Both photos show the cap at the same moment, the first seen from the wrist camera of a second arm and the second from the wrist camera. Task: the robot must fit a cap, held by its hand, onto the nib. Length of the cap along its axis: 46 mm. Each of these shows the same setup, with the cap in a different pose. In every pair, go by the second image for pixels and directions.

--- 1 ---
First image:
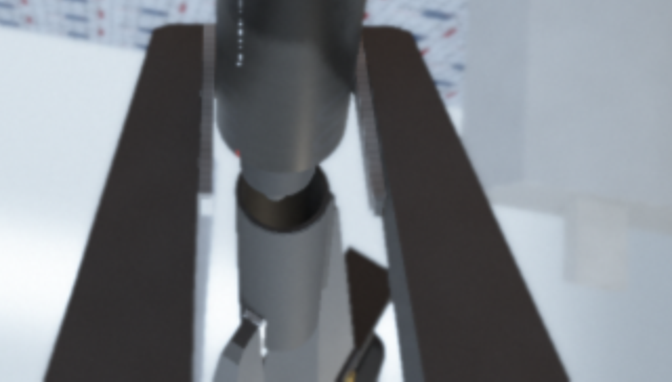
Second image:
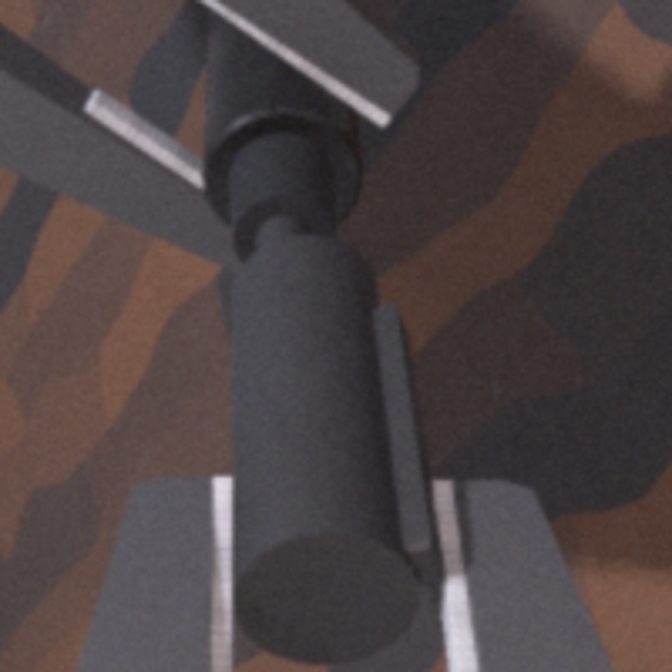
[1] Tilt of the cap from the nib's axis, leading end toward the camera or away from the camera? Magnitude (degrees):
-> Away, 1 degree

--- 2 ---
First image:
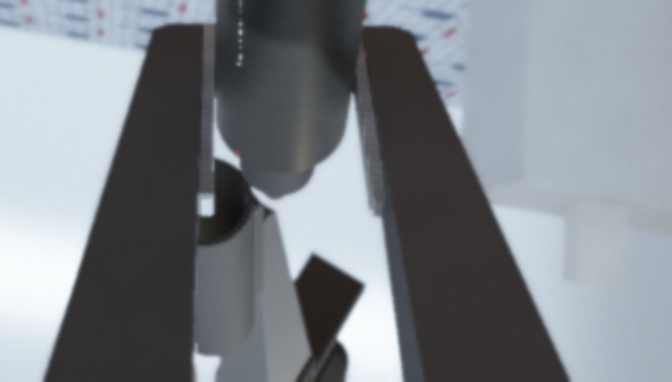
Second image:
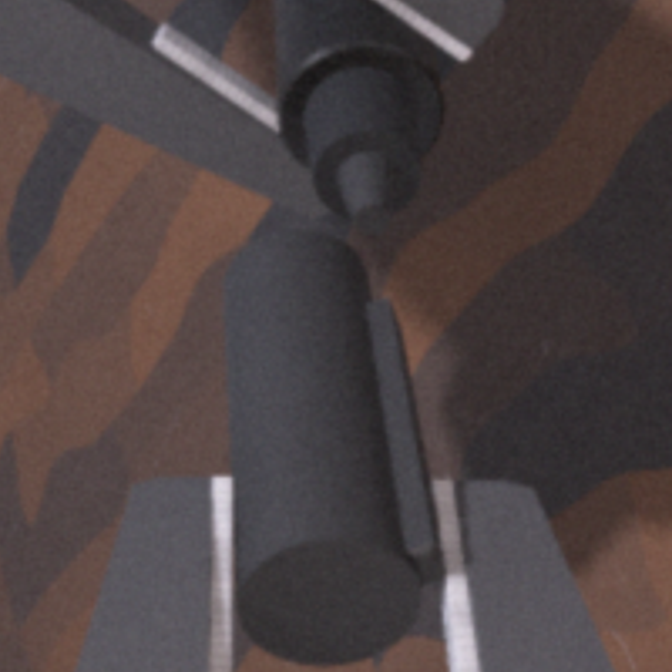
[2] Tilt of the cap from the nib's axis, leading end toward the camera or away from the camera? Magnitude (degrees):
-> Away, 1 degree

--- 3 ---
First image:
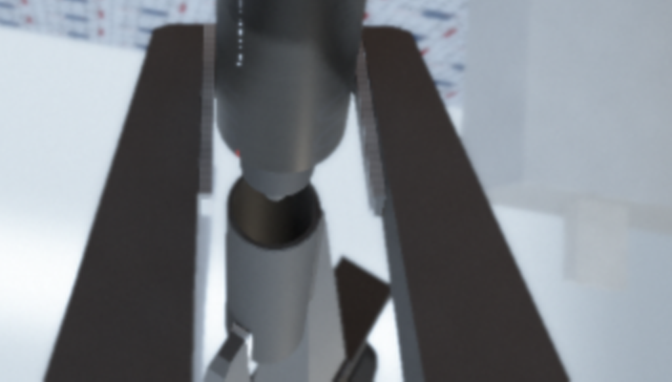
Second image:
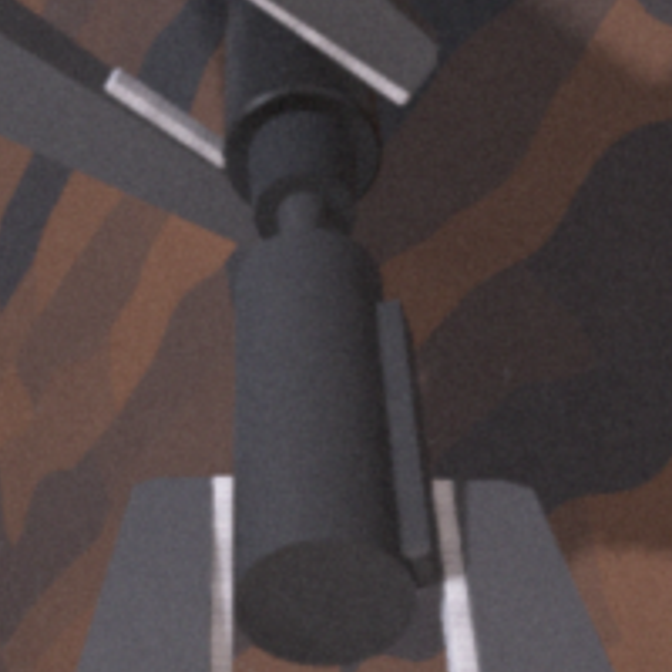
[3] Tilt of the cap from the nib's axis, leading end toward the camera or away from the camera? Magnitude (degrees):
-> 0 degrees

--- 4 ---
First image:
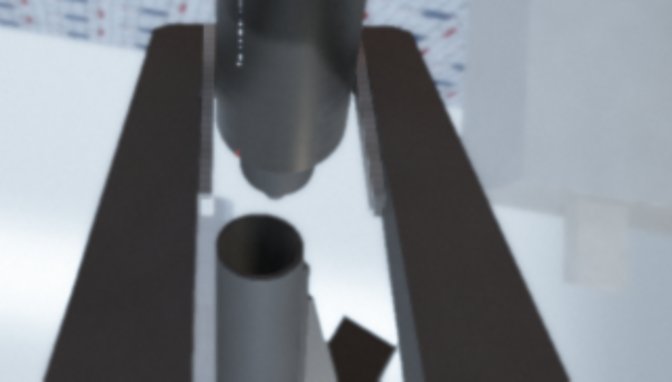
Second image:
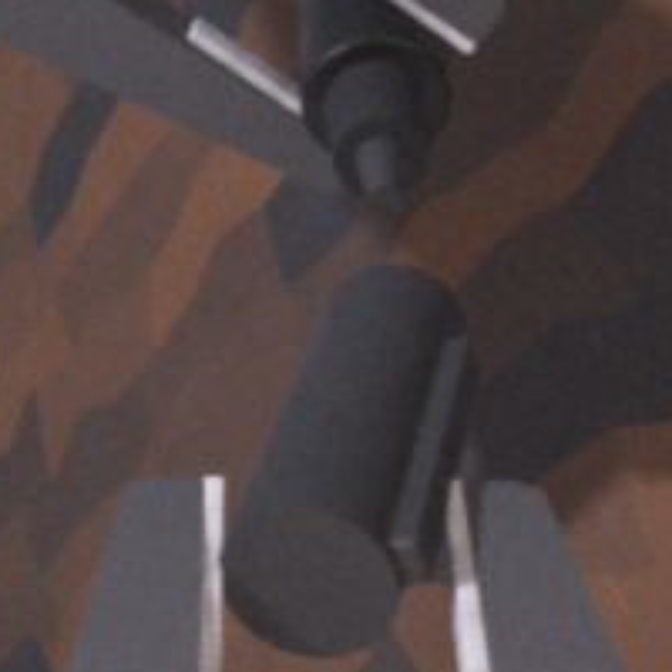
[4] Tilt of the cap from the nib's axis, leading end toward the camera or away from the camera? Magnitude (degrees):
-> Away, 12 degrees

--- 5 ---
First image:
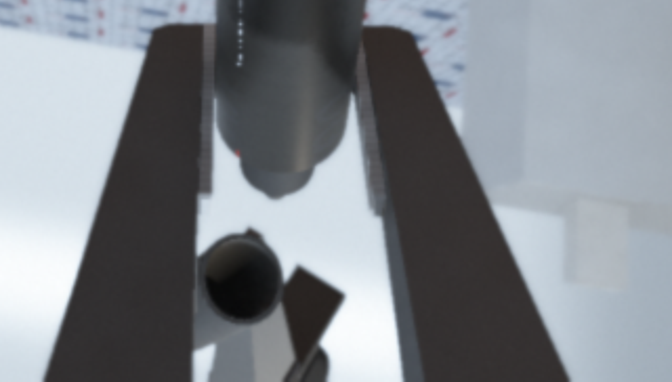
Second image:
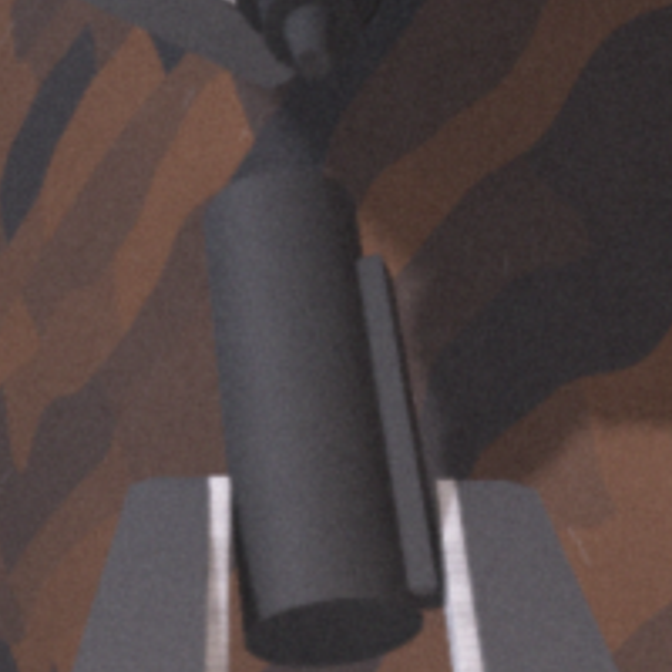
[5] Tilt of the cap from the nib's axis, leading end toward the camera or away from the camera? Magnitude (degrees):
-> Toward, 20 degrees

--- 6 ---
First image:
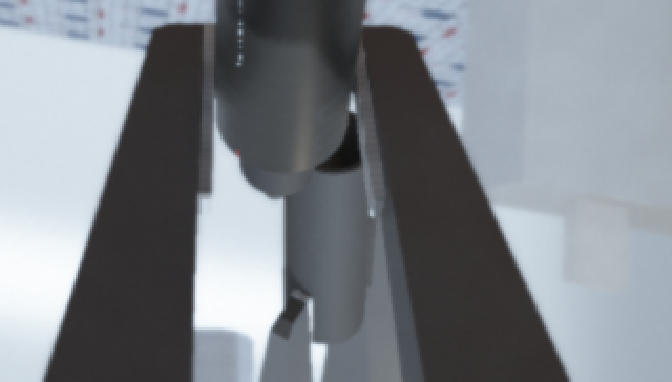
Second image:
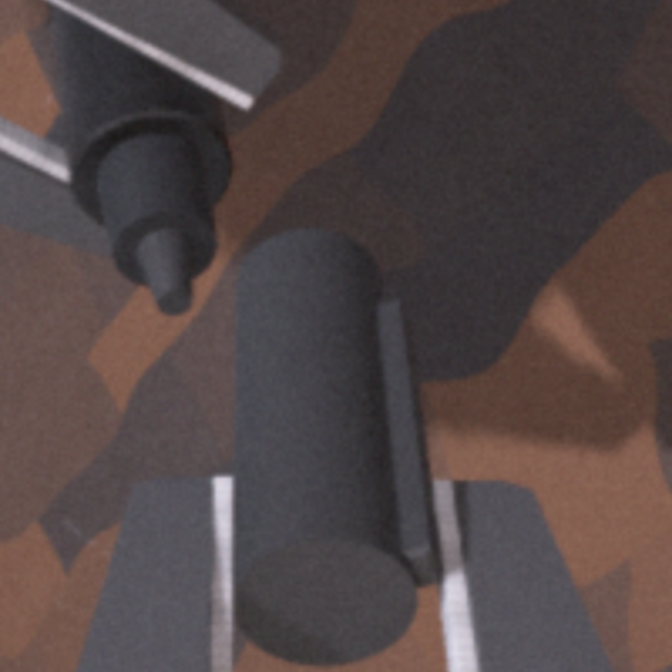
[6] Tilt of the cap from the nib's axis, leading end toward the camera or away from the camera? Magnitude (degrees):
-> Away, 10 degrees
